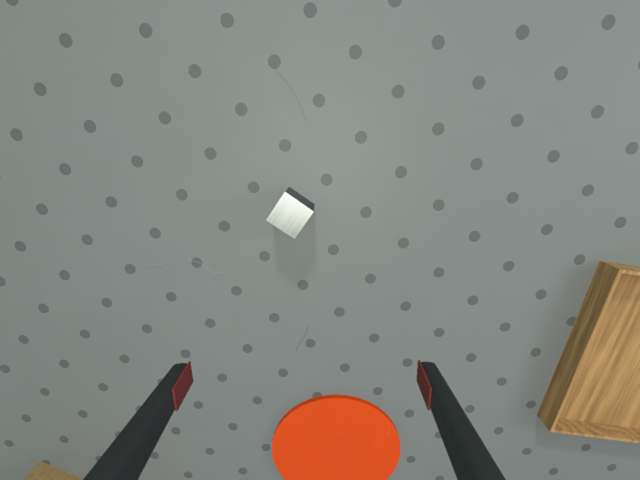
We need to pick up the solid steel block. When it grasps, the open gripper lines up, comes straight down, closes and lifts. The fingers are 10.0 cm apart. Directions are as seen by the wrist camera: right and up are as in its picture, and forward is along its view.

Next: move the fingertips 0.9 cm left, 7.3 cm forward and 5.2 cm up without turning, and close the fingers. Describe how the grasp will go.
The fingers miss it, and close on air.

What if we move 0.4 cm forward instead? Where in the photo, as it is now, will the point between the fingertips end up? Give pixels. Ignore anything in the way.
(305, 367)

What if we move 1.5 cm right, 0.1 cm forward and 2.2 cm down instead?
(338, 418)
